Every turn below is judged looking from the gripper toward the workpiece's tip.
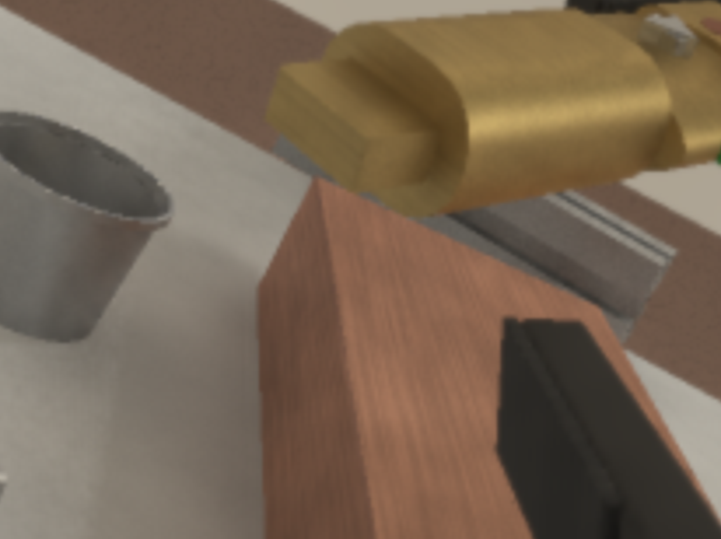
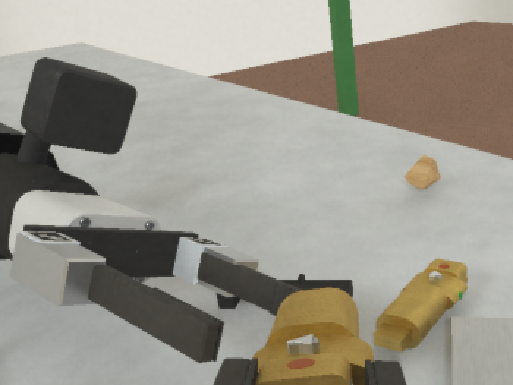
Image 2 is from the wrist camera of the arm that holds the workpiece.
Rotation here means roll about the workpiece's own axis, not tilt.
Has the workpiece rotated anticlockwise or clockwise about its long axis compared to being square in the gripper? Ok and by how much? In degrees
anticlockwise, 8 degrees
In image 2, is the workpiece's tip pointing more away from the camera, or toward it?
away
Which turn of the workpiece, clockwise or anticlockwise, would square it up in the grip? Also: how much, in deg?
clockwise, 8 degrees
